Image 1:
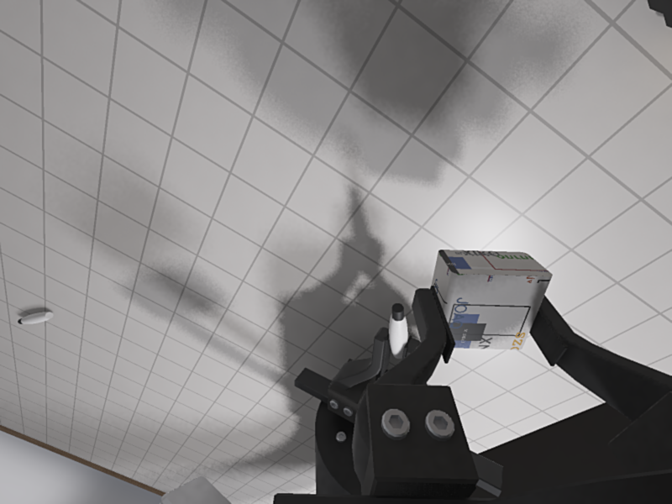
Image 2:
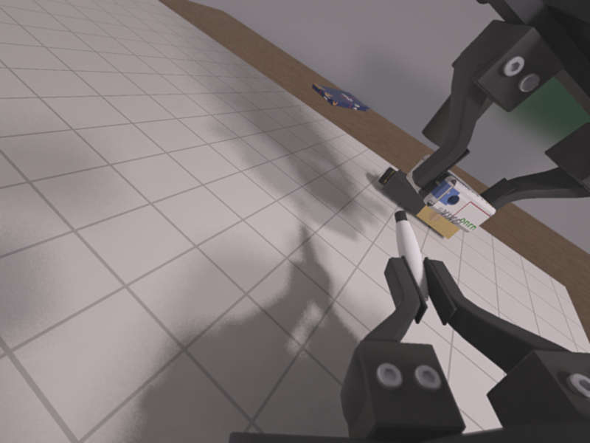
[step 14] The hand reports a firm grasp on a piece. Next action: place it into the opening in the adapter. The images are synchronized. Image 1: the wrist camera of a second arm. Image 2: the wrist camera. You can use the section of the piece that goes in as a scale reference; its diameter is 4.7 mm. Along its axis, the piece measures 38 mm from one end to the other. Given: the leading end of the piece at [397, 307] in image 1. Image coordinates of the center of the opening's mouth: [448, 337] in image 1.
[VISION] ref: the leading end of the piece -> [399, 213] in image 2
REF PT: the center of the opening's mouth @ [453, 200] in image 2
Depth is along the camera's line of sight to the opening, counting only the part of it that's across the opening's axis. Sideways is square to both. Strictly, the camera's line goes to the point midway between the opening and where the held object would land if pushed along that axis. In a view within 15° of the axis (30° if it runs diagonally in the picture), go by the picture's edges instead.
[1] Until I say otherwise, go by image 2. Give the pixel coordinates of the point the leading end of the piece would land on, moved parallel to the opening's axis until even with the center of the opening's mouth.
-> [399, 212]
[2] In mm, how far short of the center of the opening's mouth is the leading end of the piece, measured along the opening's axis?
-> 1 mm
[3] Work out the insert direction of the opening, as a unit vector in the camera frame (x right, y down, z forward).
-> [0.02, -0.57, 0.82]
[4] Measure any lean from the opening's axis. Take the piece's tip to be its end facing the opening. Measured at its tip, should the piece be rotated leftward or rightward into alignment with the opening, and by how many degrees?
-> Leftward, 14°
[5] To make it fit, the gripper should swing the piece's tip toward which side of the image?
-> Left
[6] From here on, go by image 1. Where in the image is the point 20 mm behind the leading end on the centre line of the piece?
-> [398, 334]
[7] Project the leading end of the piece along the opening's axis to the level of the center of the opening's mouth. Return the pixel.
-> [398, 305]
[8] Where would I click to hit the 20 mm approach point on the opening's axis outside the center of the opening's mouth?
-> [438, 378]
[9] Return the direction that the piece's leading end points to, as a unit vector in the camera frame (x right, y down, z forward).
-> [-0.15, -0.70, -0.70]
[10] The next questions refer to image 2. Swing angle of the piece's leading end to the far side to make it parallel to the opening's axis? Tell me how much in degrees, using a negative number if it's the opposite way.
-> +15
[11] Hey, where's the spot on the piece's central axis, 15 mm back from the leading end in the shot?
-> [406, 243]
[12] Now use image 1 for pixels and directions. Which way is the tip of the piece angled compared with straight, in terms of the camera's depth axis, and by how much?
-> Toward the camera, 20°
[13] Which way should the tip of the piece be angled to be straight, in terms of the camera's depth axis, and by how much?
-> Away from the camera, 20°
